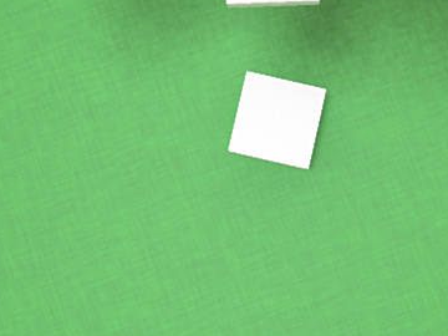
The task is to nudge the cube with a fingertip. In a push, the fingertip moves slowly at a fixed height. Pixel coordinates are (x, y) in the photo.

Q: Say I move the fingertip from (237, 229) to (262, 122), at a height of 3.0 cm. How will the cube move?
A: It slides, and turns clockwise by about 25° (seen from above).

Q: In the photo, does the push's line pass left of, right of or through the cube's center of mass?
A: Left of it

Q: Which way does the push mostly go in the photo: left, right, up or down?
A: up
